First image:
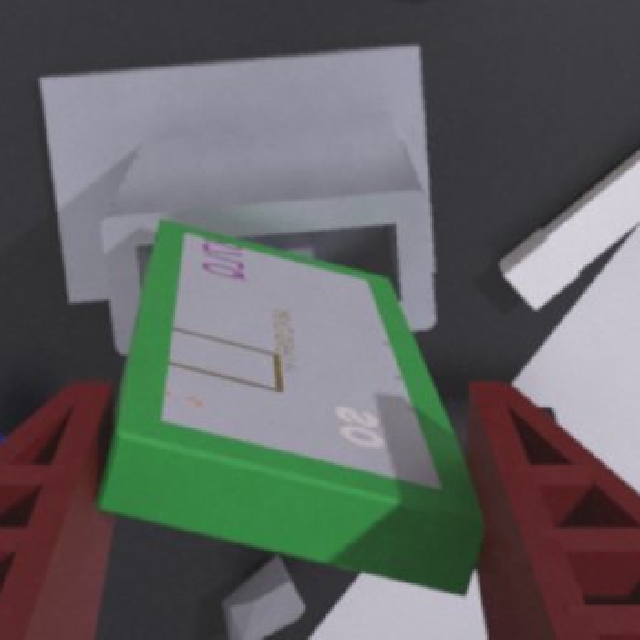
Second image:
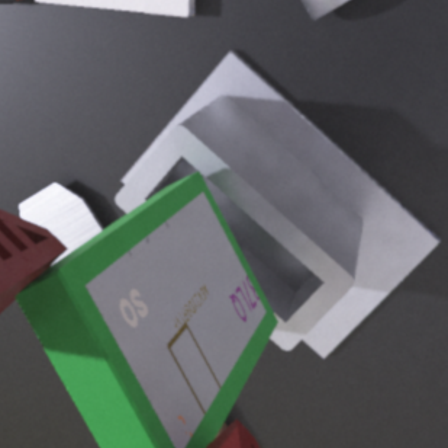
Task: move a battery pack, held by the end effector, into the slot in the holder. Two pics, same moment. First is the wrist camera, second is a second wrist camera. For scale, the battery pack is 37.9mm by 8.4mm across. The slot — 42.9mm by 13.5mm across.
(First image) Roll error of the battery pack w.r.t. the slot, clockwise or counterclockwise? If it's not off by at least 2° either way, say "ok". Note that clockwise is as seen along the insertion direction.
clockwise
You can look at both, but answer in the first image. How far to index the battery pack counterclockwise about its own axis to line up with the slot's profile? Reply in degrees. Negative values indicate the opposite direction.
+21
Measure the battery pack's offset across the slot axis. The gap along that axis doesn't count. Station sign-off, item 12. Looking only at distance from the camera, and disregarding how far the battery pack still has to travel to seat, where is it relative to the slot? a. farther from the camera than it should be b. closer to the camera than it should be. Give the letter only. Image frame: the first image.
b
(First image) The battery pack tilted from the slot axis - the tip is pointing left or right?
left
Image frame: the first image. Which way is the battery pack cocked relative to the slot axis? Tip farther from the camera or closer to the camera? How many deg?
2° farther
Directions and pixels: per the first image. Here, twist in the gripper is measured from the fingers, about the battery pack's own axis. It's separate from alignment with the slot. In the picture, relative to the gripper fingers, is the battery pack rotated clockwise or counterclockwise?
It's rotated clockwise.
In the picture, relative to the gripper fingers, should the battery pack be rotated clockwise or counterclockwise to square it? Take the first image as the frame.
It should be rotated counterclockwise.
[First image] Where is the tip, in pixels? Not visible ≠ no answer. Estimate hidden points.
(268, 272)
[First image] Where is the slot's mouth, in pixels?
(269, 273)
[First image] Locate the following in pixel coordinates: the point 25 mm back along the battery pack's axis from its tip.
(273, 325)
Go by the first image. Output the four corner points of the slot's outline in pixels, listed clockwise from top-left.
(135, 245), (396, 223), (402, 301), (144, 323)
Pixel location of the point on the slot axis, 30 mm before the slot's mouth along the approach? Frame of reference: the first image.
(265, 343)
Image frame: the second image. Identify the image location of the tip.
(223, 254)
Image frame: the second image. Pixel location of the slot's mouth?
(234, 240)
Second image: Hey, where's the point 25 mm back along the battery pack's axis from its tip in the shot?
(194, 287)
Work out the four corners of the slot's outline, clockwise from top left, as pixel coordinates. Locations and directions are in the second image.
(181, 155), (324, 282), (285, 323), (144, 199)
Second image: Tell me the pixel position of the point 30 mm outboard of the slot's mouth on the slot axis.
(210, 280)
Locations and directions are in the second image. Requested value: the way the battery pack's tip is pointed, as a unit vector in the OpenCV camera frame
[0.16, -0.26, 0.95]
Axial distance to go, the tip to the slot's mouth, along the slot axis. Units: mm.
5.9 mm
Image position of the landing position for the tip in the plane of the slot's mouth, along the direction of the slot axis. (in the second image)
(228, 247)
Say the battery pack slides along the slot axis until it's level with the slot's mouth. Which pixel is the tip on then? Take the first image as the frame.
(268, 260)
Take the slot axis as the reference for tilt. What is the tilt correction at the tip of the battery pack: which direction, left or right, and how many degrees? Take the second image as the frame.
Left, 3°
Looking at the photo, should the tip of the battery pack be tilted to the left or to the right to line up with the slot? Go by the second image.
To the left.
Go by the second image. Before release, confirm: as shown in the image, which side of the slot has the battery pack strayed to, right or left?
Left
